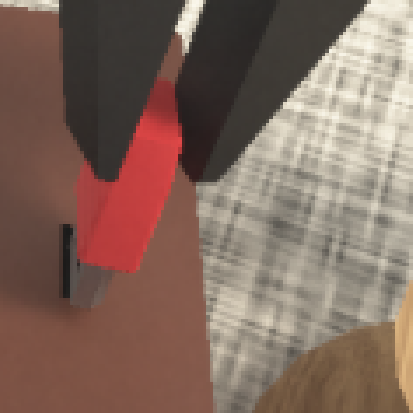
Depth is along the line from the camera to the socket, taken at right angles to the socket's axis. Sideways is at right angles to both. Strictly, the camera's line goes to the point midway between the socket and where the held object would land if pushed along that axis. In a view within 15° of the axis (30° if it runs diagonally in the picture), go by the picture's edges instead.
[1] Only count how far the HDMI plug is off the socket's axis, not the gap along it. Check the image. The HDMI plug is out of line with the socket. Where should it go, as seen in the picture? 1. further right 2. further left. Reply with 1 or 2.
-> 2
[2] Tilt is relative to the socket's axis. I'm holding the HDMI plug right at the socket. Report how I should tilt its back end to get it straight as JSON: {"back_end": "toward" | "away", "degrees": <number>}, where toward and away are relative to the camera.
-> {"back_end": "toward", "degrees": 10.0}
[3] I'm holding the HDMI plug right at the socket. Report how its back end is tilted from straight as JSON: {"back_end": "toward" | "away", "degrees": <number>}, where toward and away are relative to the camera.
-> {"back_end": "away", "degrees": 10.0}
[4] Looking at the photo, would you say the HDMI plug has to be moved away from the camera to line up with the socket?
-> Yes
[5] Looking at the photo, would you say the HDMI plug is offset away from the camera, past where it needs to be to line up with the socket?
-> No
